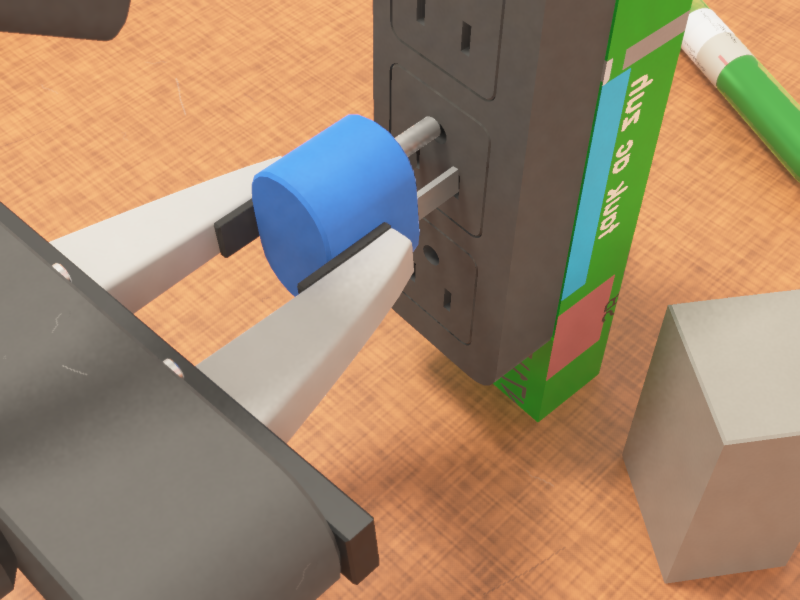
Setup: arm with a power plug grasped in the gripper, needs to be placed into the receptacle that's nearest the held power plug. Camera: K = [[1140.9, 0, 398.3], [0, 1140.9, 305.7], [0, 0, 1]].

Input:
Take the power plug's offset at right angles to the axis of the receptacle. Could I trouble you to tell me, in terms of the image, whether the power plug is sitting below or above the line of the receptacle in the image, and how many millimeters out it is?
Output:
Above, 1.2 mm

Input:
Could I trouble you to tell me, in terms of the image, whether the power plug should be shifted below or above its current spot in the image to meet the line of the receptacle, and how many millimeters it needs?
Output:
Below, 1.2 mm

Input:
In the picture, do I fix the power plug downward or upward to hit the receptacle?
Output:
Fix it downward in the picture.

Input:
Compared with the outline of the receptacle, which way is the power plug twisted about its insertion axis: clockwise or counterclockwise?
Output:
It's twisted counterclockwise.

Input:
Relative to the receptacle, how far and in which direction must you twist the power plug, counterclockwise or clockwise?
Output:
Twist it 5° clockwise.

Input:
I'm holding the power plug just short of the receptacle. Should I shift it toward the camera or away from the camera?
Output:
I should shift it away from the camera.

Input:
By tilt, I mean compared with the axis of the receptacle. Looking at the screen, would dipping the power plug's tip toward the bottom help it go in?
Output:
Yes

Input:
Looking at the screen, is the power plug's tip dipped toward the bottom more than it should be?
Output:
No
